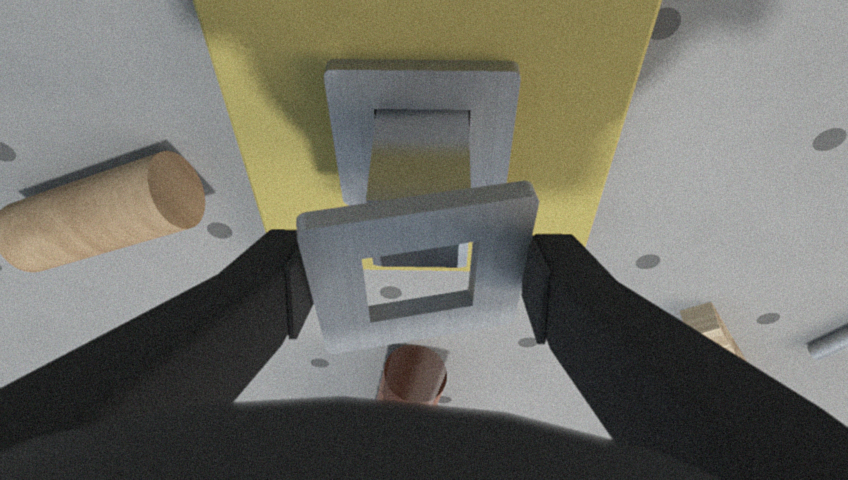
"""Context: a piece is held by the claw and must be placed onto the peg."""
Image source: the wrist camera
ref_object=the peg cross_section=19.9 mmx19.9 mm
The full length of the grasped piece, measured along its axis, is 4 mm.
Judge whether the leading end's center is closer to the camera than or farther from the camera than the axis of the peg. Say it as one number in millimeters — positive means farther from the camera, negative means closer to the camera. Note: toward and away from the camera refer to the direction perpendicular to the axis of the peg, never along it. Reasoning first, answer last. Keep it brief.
Leading end at (417, 267), peg at (418, 242)
Gap along the axis ≈ 6.3 mm
Pushed straight on, it lands at (418, 242)
Its miss has a component of 0.9 px closer to the camera
Scale that way ≈ 3.21 px/mm
Offset = 0.9 / 3.21 = 0.3 mm
=> -0.3
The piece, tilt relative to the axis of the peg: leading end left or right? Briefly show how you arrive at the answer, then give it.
Leading end at (417, 267)
10 mm back along its center line: (427, 310)
If it were straight, that would be at (416, 311)
The difference has a component of 11.9 px right
At about 5.52 px/mm, that's 11.9 / 5.52 = 2.2 mm
Its tail end leans asin(2.2 / 10) = 13° that way, so its leading end points left
=> Left
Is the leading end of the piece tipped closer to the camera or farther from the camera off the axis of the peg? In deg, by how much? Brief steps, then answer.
If it were straight, the piece would be seen about 53° from end-on
It's seen about 54° from end-on
Its tail end leans 54 - 53 = 1° farther from the camera, so its leading end points closer to the camera
=> Closer, 1°
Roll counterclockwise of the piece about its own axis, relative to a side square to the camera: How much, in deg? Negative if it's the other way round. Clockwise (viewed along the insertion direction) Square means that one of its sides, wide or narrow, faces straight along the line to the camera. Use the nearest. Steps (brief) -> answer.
Across its leading end, its midline runs from (311, 283) to (519, 251)
Square to the camera, that would run from (314, 291) to (520, 243)
So it's rolled about 7° clockwise
=> -7
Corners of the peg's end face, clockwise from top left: (376, 215), (460, 216), (457, 267), (381, 266)
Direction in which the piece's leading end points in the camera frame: [-0.19, -0.76, 0.62]
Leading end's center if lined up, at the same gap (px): (417, 268)
